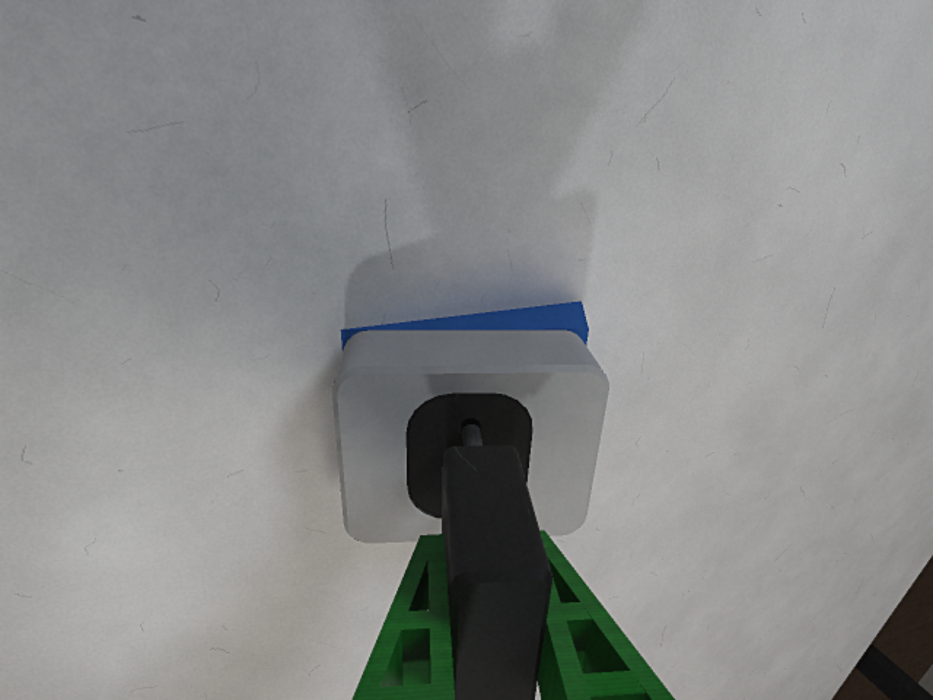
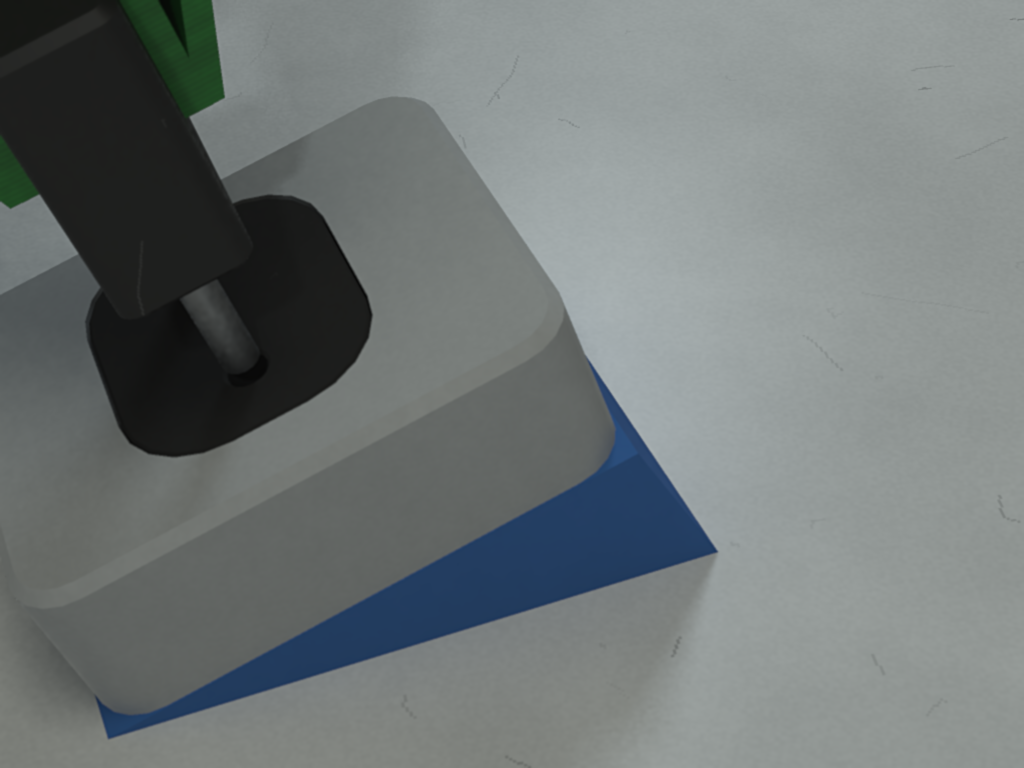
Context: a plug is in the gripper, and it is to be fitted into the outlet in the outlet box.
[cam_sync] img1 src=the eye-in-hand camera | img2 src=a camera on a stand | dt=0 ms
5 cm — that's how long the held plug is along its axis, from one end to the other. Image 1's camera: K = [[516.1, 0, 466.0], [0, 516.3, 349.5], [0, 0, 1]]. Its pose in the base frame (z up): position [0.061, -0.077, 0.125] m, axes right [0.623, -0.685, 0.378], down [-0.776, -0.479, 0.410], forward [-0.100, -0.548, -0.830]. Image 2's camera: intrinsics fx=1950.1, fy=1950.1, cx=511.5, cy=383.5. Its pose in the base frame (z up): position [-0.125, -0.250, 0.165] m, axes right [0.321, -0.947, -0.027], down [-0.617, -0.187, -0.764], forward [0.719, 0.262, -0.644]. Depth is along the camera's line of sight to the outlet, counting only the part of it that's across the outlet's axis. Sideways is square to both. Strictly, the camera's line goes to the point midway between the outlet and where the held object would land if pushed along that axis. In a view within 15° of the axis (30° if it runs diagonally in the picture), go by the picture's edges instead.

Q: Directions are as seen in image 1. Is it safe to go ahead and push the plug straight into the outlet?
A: Yes. It's lined up and straight, so push it straight in.
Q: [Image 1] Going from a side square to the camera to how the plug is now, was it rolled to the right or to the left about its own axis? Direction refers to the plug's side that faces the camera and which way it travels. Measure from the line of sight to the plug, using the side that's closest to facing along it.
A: right
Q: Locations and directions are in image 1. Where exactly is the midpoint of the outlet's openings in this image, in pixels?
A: (468, 459)
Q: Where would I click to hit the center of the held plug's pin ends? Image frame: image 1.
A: (469, 463)
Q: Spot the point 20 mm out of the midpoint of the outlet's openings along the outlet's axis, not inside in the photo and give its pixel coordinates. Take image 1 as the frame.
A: (477, 518)
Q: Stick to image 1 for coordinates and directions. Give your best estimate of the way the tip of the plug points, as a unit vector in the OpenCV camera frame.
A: [-0.08, -0.43, 0.90]
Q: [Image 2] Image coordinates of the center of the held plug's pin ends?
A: (220, 312)
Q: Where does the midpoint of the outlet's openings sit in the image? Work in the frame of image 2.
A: (224, 318)
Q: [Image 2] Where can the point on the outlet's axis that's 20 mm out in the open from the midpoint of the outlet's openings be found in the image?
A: (147, 190)
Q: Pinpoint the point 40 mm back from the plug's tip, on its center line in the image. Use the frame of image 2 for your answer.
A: (53, 35)
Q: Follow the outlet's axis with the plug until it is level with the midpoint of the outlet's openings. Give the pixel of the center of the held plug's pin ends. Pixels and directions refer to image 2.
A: (224, 319)
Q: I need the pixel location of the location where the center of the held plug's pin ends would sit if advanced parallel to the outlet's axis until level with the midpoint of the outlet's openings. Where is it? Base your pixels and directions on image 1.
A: (468, 460)
